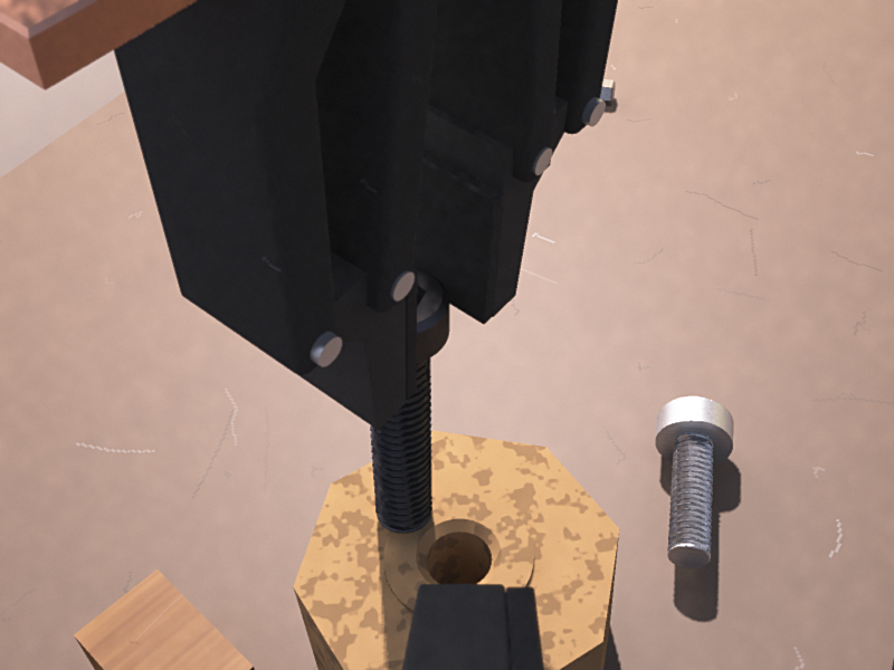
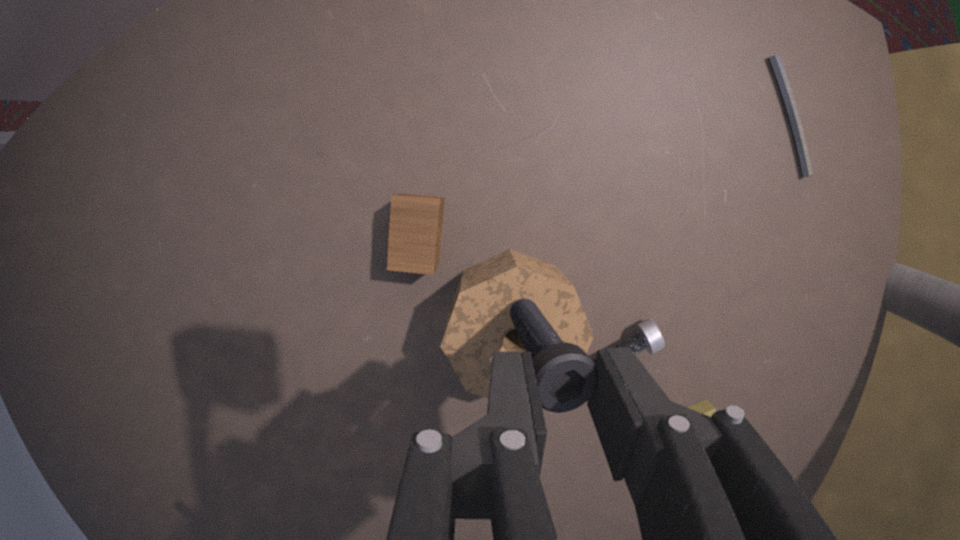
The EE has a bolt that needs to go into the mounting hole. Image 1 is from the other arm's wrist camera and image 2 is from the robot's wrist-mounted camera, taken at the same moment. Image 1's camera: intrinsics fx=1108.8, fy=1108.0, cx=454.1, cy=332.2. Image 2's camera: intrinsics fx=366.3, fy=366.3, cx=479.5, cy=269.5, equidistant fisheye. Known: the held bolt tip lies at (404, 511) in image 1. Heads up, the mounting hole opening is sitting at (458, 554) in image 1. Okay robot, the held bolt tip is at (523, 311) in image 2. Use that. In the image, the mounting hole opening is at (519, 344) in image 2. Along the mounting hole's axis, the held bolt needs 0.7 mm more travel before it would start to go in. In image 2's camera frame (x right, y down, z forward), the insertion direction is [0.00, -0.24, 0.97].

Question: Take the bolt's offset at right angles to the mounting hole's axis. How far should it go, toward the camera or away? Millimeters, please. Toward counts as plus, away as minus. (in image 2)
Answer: -14 mm
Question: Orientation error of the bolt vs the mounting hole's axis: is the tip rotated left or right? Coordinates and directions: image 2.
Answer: Left
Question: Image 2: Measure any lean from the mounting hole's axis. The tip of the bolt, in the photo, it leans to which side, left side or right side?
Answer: left
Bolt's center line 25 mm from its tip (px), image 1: (400, 429)
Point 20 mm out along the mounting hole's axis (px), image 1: (453, 496)
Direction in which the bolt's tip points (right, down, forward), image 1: [0.00, 0.74, 0.67]
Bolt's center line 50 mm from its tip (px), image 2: (558, 371)
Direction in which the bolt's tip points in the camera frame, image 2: [-0.09, -0.24, 0.97]
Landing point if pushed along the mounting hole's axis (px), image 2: (523, 310)
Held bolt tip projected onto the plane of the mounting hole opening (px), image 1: (404, 513)
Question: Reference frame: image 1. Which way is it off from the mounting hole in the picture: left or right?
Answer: Left
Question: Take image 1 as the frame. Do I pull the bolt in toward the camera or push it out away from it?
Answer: Pull it in toward the camera, 11 mm.
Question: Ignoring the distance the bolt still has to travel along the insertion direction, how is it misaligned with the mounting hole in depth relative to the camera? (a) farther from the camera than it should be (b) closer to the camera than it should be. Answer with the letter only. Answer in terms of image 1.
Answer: a
